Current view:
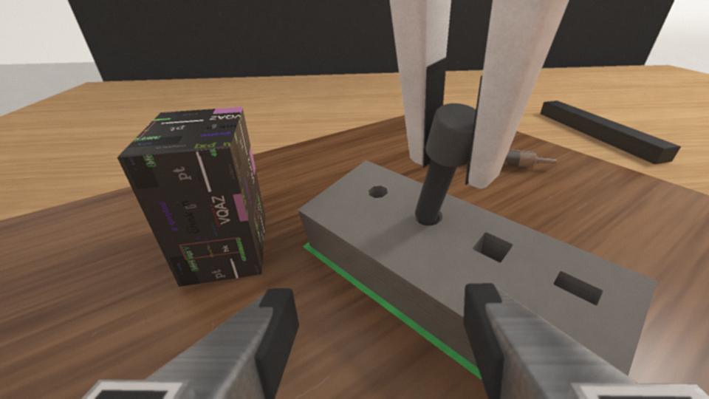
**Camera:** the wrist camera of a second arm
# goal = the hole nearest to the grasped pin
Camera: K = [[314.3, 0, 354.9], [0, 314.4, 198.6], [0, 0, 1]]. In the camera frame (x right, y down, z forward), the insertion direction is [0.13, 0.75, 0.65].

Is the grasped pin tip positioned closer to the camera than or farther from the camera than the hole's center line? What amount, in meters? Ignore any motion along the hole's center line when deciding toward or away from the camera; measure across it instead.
0.002 m closer

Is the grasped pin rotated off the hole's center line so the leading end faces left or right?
left

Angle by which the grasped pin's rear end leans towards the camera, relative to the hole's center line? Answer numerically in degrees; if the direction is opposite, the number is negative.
7.2

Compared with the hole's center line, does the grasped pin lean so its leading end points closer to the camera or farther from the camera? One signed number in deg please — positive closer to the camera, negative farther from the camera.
-7.2
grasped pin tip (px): [426, 213]
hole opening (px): [428, 215]
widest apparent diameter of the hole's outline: 23 px
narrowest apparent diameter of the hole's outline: 16 px
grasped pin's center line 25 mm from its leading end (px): [439, 174]
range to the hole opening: 14.9 cm
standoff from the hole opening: 0.003 m
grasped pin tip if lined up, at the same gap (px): [428, 211]
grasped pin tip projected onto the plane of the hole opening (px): [425, 218]
